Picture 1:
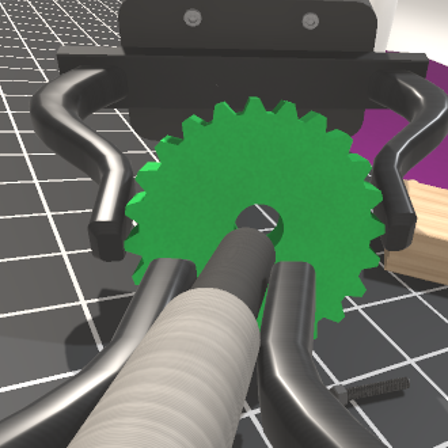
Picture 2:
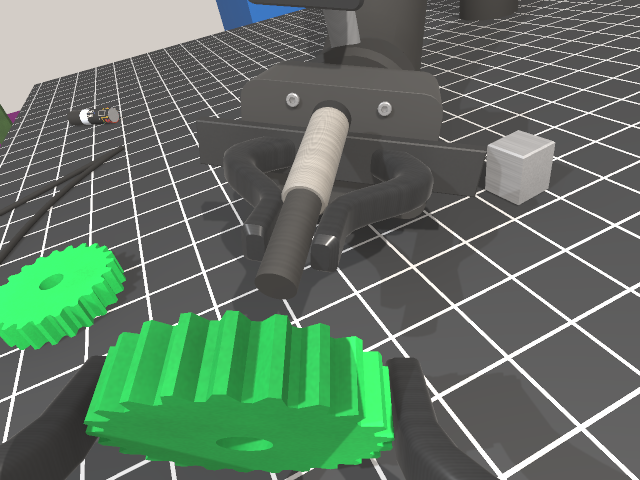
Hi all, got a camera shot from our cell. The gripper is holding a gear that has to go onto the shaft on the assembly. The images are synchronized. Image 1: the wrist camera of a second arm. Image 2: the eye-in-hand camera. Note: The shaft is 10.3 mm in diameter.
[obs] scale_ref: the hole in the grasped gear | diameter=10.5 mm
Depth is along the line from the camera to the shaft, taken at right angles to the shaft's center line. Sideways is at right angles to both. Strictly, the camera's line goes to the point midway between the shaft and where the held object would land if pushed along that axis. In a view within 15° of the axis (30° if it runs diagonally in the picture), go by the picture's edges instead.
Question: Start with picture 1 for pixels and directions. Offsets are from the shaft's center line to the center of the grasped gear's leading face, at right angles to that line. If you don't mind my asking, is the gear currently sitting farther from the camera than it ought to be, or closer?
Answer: farther
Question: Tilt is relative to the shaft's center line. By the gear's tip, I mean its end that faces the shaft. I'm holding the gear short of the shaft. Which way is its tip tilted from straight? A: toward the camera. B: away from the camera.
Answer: A
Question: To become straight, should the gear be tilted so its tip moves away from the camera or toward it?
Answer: It should be tilted so its tip moves away from the camera.
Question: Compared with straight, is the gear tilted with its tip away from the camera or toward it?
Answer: It's tilted with its tip toward the camera.
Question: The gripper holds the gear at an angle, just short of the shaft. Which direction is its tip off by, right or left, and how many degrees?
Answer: Right, 8 degrees
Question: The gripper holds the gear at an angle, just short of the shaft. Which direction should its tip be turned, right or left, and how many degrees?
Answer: Left, 8 degrees
